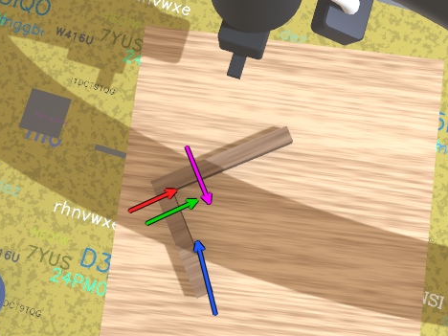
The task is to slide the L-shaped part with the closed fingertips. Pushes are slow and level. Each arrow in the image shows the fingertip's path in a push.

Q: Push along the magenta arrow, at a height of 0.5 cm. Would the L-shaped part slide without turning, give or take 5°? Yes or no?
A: Yes
